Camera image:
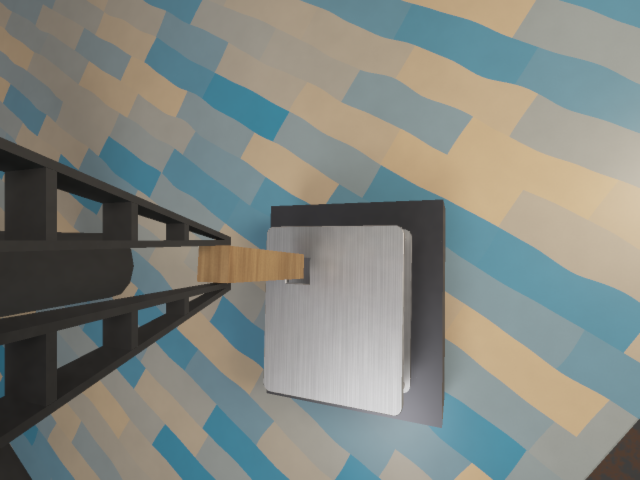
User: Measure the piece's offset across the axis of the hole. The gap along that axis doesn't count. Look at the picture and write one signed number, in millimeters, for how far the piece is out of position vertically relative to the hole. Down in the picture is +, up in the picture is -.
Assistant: -3.1 mm
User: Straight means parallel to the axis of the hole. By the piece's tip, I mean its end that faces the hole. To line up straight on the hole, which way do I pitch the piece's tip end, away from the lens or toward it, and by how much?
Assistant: Toward the lens, 2.8°
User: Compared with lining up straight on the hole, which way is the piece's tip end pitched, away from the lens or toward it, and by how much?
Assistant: Away from the lens, 2.8°
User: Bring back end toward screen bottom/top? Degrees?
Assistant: Toward screen bottom, 2.3°
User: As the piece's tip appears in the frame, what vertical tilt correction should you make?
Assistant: Tip tilted up
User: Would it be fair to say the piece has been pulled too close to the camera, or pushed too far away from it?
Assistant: pulled
